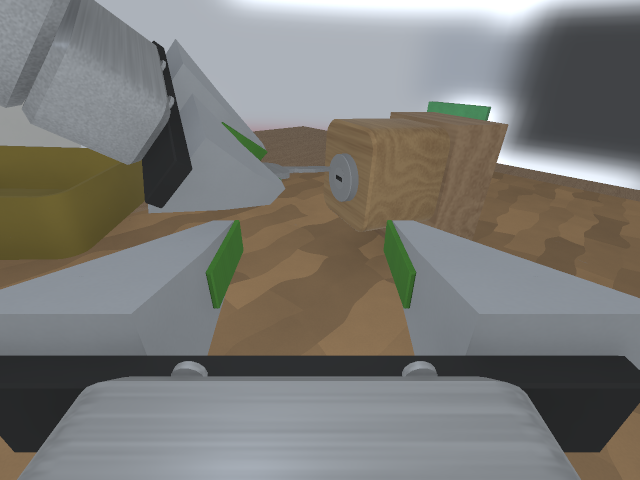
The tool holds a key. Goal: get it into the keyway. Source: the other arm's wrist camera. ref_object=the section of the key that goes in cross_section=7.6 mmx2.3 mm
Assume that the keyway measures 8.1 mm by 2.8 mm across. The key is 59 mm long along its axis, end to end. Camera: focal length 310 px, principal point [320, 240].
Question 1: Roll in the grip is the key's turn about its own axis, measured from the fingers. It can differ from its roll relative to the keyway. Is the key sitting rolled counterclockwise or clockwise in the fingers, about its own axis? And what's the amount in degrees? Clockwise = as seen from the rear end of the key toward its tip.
Can't tell exactly from this view: somewhere between 5 degrees counterclockwise and 43 degrees counterclockwise. A closer look or another angle would help.

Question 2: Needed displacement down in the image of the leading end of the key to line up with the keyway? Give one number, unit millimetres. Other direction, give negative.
+6.2

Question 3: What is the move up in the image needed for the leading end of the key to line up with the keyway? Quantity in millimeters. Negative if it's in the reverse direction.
-6.2

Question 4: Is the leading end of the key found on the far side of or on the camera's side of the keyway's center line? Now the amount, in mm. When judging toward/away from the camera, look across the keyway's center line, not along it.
0.0 mm

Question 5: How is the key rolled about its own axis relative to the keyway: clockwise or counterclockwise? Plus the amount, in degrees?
Hard to tell from this view: probably between 13 degrees clockwise and 25 degrees counterclockwise. A closer look or another angle would help.

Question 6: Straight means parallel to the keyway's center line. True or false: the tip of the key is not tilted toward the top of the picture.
True

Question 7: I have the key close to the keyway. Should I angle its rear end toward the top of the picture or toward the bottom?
Bottom

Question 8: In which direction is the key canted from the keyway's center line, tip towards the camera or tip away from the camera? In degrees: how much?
Away, 7 degrees

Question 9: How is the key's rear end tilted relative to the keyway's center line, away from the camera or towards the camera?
Towards
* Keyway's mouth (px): [338, 178]
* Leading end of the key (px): [330, 169]
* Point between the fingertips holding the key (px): [267, 172]
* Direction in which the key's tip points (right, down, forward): [0.85, -0.14, 0.50]
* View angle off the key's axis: 57 degrees
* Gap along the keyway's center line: 5.6 mm
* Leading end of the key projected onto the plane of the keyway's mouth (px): [338, 168]
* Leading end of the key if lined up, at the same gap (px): [331, 179]
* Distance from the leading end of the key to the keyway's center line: 6.2 mm
